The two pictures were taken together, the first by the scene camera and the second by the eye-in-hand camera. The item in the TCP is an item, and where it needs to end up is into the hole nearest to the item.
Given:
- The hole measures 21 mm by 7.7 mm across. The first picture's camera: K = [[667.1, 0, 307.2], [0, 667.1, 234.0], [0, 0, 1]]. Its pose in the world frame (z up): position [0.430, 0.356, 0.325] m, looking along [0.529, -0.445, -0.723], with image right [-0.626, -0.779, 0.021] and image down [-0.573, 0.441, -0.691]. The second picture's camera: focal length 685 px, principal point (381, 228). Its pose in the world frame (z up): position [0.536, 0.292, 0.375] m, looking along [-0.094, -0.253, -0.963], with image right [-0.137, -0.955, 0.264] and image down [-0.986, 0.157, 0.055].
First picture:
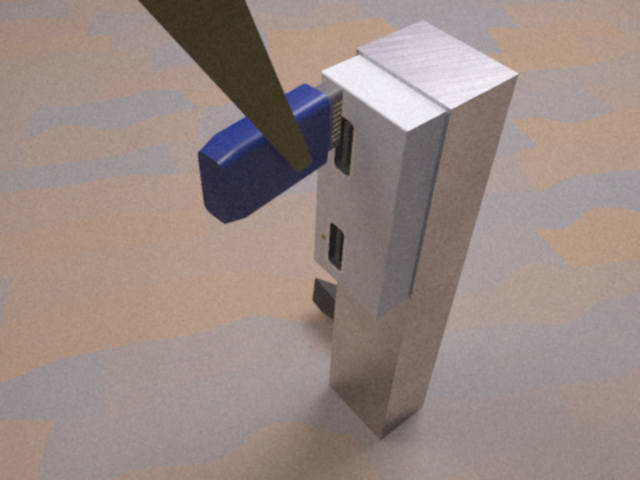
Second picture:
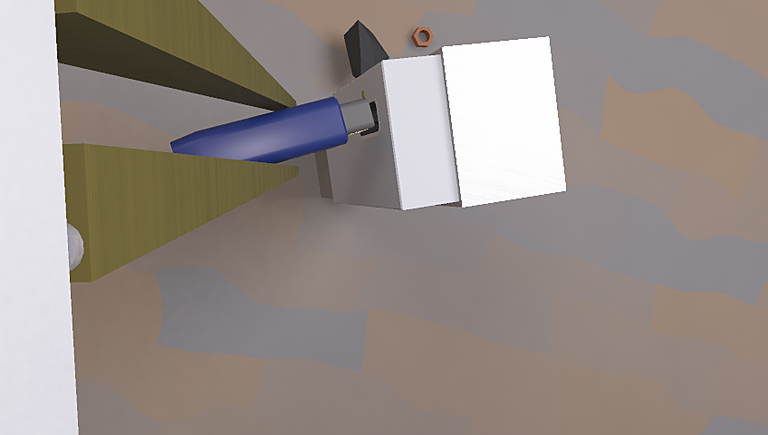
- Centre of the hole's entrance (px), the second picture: (367, 119)
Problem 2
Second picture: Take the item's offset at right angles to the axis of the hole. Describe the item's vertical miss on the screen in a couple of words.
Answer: Too far up
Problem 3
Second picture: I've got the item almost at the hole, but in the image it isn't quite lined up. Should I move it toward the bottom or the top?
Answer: bottom
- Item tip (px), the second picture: (361, 116)
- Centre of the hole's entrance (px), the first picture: (343, 146)
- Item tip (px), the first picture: (332, 113)
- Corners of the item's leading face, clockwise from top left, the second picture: (348, 107), (367, 96), (375, 126), (356, 133)
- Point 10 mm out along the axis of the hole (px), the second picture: (331, 123)
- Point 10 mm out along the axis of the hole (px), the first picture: (318, 158)
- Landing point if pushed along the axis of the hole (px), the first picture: (346, 107)
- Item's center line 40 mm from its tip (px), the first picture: (228, 178)
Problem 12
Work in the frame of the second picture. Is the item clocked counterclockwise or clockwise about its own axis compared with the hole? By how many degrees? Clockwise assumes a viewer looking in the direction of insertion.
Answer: 0°
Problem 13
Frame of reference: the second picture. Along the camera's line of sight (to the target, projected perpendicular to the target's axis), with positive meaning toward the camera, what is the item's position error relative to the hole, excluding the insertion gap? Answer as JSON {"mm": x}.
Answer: {"mm": 14.4}
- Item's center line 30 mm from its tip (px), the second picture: (242, 147)
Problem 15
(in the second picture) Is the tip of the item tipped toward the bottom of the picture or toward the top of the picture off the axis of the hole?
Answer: Up
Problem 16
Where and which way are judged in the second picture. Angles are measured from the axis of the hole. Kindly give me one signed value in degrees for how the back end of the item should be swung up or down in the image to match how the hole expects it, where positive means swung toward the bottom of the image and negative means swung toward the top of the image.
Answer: -8°
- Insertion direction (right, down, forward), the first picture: [0.78, -0.44, 0.44]
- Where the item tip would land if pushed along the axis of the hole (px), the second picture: (381, 113)
